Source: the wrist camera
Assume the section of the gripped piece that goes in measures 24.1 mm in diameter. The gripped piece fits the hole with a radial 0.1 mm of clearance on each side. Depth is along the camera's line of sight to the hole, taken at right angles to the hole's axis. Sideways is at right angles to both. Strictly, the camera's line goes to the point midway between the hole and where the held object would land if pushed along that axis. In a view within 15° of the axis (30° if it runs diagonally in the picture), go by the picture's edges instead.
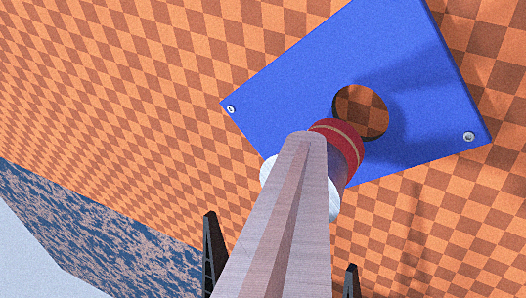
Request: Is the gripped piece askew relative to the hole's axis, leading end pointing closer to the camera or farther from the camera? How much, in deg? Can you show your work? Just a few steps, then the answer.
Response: If it were straight, the gripped piece would be seen about 42° from end-on
It's seen about 40° from end-on
Its back end leans 42 - 40 = 2° closer to the camera, so its leading end points farther from the camera
=> 2 degrees farther
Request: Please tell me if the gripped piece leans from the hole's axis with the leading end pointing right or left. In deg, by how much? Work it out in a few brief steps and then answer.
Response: Leading end at [336, 144]
10 mm back along its center line: [326, 158]
If it were straight, that would be at [325, 158]
The difference has a component of 0.5 px right
At about 2.7 px/mm, that's 0.5 / 2.7 = 0.2 mm
Its back end leans asin(0.2 / 10) = 1° that way, so its leading end points left
=> 1 degree left
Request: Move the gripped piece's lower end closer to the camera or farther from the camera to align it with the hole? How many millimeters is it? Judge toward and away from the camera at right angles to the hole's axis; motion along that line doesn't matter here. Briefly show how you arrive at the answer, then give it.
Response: Leading end at [336, 144], hole at [359, 114]
Gap along the axis ≈ 10.3 mm
Pushed straight in, it lands at [347, 131]
Its miss has a component of 21.0 px farther from the camera
Scale that way ≈ 1.99 px/mm
Offset = 21.0 / 1.99 = 10.6 mm
=> 10.6 mm closer
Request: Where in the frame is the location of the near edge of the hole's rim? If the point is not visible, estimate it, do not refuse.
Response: [377, 93]
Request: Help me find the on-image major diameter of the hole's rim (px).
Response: 63
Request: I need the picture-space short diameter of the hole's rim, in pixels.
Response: 51
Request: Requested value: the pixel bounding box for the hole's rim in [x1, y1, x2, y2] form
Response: [331, 84, 388, 141]
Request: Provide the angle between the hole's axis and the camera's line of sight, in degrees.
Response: 36
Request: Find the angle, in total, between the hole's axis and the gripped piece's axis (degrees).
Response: 2
